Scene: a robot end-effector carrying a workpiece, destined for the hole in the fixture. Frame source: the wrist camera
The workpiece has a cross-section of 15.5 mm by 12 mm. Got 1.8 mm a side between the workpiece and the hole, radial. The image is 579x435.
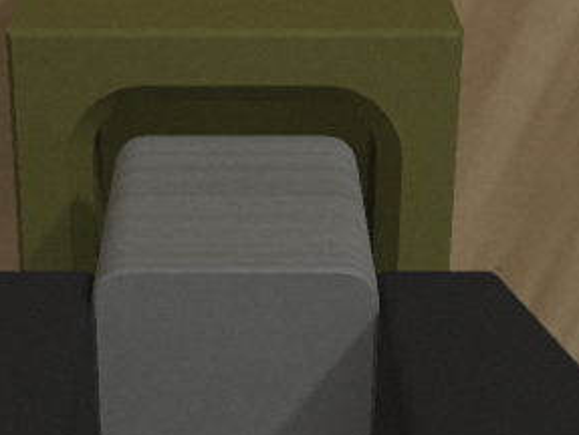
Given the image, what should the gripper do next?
It's lined up and straight, so slide it straight in.
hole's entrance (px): [234, 219]
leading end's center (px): [236, 221]
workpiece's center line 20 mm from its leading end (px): [235, 357]
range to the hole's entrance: 12.0 cm
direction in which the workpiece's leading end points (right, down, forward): [0.00, -0.45, 0.89]
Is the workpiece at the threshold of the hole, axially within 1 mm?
no
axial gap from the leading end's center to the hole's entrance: 3 mm
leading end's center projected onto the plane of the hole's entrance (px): [236, 205]
